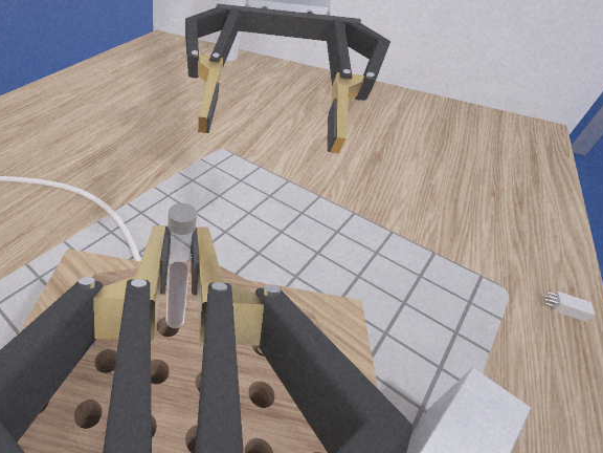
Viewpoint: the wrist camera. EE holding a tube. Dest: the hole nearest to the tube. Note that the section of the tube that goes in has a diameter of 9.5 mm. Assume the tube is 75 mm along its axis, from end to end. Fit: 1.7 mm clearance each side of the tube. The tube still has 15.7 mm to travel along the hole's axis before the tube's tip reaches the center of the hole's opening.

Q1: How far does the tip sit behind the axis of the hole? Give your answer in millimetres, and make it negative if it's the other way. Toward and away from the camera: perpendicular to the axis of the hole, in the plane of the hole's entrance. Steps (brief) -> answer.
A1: Tip at (175, 321), hole at (168, 326)
Gap along the axis ≈ 15.7 mm
Pushed straight in, it lands at (174, 337)
Its miss has a component of 10.7 px toward the viewer
Scale that way ≈ 1.63 px/mm
Offset = 10.7 / 1.63 = 6.6 mm
Answer: -6.6
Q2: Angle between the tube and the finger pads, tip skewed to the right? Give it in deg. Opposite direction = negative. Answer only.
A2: -1
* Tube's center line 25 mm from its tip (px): (177, 291)
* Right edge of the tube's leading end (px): (183, 321)
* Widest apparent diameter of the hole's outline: 23 px
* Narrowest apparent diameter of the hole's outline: 20 px
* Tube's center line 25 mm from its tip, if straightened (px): (176, 291)
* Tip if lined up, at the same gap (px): (168, 310)
